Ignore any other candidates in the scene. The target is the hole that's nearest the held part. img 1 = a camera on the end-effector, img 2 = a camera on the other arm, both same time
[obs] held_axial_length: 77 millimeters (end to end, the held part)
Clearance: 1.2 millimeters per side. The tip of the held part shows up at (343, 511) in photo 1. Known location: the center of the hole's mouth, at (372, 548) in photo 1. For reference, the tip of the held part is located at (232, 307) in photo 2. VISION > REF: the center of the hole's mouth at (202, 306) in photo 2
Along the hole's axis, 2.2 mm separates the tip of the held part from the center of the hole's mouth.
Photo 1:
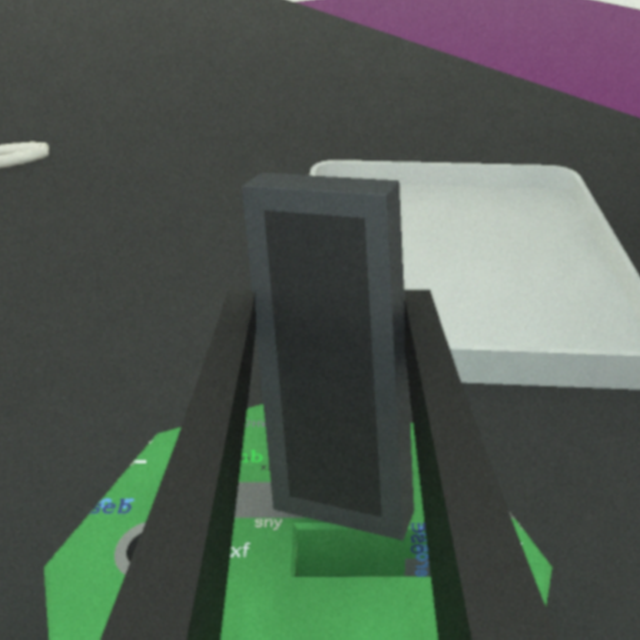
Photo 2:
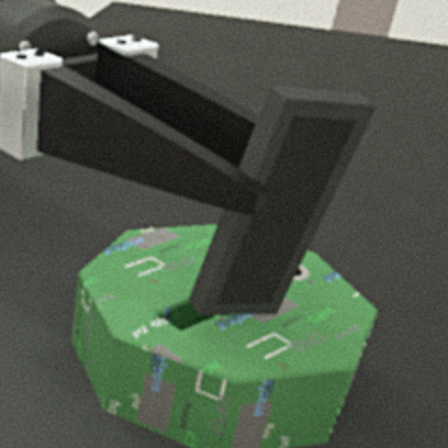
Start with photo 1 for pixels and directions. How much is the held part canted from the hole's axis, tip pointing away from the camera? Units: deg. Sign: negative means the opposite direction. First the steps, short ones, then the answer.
If it were straight, the held part would be seen about 42° from end-on
It's seen about 49° from end-on
Its top leans 49 - 42 = 7° away from the camera, so its tip points toward the camera
So: -7

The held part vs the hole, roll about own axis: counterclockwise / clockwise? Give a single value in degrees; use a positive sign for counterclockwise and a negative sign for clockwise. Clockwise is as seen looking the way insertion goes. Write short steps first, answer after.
Across its tip, its midline runs from (281, 497) to (409, 526)
Matched to the hole, that would run from (275, 515) to (411, 508)
So it's rolled about 21° clockwise
So: -21

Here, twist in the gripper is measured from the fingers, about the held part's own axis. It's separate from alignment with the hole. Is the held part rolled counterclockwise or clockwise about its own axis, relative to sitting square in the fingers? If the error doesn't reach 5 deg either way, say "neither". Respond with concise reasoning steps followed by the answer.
Across its tip, its midline runs from (281, 497) to (409, 526)
Square in the fingers, that would run from (275, 515) to (411, 507)
So it's rolled about 21° clockwise
So: clockwise

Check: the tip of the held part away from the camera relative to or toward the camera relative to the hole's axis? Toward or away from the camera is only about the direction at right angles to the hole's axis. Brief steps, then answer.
Photo 1: tip at (343, 511), hole at (372, 548)
Photo 2: tip at (232, 307), hole at (202, 306)
Let g be the gap along the axis, d the offset away from photo 1's camera, and s the offset to the right in photo 1
s ≈ -6.6 mm
In photo 1 it looks 6.9 mm out along the axis: 0.64 g + 0.77 d + 0.02 s = 6.9
In photo 2 it looks 2.0 mm out along the axis: 0.85 g - 0.34 d - 0.4 s = 2.0
Solving: g = 2.2 mm, d = 7.3 mm
So: away
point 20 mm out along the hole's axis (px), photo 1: (374, 477)
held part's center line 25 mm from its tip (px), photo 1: (336, 413)
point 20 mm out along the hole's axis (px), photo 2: (213, 257)
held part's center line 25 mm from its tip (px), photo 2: (258, 247)
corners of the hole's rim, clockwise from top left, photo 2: (157, 312), (222, 286), (246, 301), (181, 329)
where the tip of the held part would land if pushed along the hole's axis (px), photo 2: (231, 312)
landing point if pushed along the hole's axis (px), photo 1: (343, 518)

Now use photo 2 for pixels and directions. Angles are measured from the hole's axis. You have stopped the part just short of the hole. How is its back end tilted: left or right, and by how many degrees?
Right, 8°

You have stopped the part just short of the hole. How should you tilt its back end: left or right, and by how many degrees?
Left, 8°
